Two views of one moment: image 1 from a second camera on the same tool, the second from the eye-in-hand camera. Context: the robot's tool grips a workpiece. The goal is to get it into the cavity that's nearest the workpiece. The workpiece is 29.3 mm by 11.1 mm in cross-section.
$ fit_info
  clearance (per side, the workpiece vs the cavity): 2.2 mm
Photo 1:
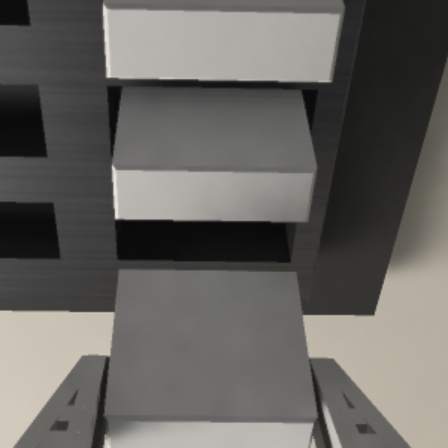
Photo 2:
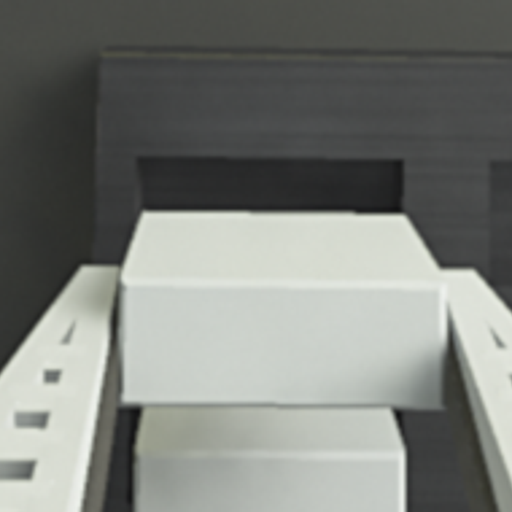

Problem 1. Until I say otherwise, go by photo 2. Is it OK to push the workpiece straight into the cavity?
Yes. It's lined up and straight, so guide it straight in.
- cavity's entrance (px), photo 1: (205, 234)
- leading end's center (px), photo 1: (206, 289)
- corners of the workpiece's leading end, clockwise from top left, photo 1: (122, 269), (292, 271), (286, 308), (124, 306)
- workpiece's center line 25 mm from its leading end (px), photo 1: (209, 433)
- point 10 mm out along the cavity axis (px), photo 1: (206, 277)
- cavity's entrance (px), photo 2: (269, 220)
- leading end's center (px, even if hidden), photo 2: (273, 263)
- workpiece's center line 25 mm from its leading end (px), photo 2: (282, 341)
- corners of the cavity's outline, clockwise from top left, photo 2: (135, 155), (403, 159), (403, 285), (132, 282)
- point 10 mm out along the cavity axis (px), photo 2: (271, 241)
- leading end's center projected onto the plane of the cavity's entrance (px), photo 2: (269, 232)
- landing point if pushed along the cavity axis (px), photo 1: (205, 228)
